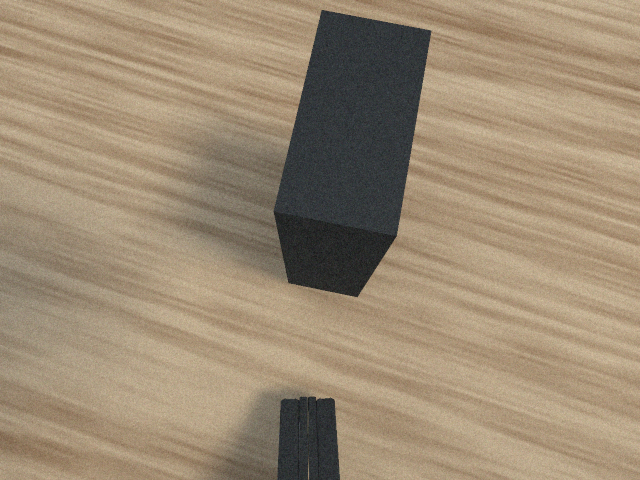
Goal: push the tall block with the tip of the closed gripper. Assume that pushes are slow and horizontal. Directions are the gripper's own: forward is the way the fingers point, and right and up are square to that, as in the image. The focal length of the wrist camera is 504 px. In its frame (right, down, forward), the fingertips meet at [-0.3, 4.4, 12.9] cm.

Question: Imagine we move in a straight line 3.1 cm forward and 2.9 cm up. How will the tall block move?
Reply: It slides, and turns clockwise by about 5° (seen from above).

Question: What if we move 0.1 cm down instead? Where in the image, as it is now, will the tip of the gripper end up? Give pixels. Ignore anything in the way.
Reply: [307, 416]

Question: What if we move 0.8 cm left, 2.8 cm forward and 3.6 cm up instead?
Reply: [273, 236]
